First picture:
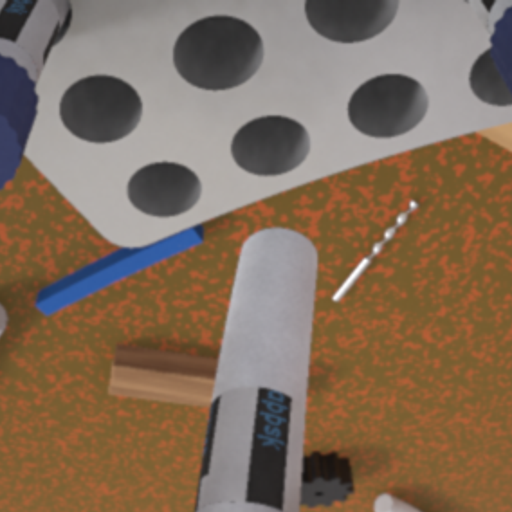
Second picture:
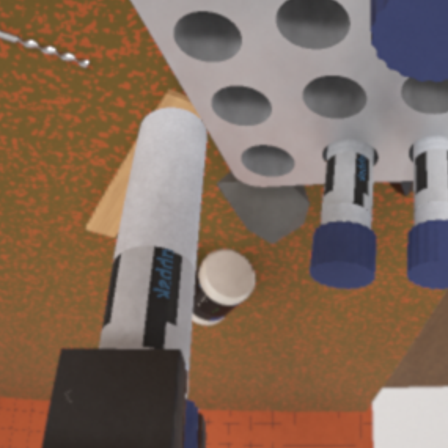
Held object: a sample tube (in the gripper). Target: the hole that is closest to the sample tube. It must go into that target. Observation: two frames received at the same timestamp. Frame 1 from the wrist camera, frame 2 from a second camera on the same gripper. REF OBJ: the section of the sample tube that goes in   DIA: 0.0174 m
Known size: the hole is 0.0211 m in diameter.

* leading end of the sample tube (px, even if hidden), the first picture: [279, 254]
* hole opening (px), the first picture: [270, 146]
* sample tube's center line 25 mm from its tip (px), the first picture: [267, 337]
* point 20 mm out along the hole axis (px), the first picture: [275, 197]
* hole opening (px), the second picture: [207, 37]
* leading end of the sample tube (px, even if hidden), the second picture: [173, 131]
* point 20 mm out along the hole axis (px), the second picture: [193, 84]
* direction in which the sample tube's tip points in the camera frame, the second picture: [-0.01, -0.85, 0.53]
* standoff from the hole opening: 37.7 mm
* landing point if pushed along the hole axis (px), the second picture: [202, 36]
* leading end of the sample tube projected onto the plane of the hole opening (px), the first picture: [269, 151]
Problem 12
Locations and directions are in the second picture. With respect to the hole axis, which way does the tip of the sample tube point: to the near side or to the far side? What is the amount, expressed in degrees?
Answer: far side, 11.5 degrees
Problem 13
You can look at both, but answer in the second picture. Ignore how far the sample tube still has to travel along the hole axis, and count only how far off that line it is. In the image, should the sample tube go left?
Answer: No
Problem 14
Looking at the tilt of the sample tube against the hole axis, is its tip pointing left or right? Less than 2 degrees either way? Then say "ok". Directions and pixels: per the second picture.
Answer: left
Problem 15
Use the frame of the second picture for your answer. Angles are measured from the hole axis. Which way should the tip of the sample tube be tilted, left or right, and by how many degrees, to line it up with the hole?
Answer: Right, 4.5 degrees
